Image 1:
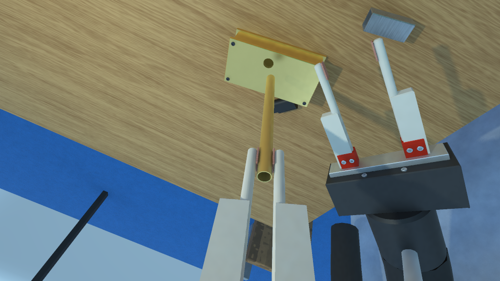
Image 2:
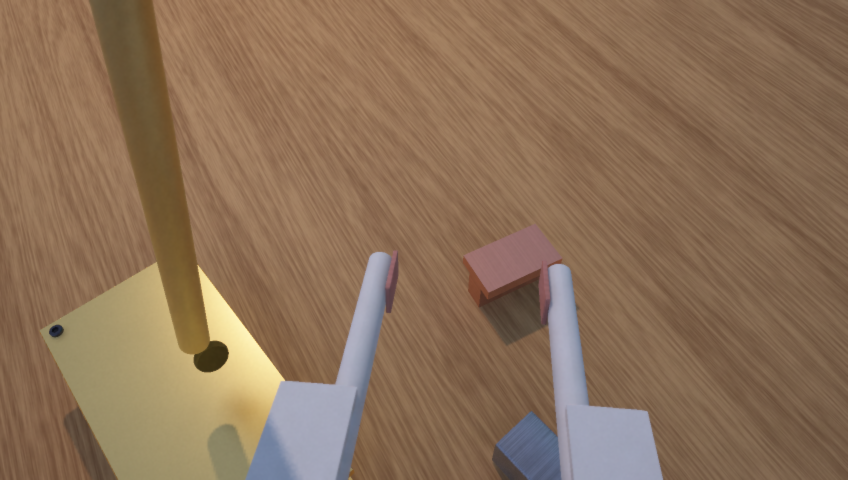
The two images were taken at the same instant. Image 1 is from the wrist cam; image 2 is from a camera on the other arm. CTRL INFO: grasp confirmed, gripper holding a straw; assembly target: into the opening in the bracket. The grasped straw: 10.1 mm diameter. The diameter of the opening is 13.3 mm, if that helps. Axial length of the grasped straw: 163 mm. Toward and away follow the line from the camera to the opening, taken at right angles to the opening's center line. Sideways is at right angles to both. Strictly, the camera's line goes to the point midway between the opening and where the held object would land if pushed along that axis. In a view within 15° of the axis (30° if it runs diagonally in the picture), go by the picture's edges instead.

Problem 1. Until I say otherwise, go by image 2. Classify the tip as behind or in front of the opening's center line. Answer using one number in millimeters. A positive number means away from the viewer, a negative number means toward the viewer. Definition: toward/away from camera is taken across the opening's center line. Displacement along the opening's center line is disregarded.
-9.4
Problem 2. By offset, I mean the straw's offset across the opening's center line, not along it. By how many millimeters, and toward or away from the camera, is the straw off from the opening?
9.4 mm toward the camera.
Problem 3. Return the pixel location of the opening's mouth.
[211, 356]
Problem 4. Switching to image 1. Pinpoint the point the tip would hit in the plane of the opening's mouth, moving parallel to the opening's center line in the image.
[274, 66]
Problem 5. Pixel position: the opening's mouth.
[268, 63]
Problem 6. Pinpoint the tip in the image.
[270, 78]
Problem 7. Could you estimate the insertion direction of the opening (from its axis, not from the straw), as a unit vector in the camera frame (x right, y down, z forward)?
[0.25, -0.69, 0.68]
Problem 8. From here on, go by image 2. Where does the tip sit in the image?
[194, 340]
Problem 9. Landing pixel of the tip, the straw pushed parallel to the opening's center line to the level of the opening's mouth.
[218, 376]
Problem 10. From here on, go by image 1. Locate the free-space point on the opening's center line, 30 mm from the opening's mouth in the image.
[263, 75]
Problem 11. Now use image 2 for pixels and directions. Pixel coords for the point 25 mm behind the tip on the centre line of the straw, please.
[185, 302]
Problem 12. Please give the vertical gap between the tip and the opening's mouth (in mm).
29.3
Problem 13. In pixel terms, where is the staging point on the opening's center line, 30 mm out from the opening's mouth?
[185, 317]
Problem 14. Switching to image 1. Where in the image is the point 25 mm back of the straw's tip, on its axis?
[270, 87]
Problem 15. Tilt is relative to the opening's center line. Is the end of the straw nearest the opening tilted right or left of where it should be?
left
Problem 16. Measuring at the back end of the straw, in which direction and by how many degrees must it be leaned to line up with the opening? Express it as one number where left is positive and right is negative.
+6°
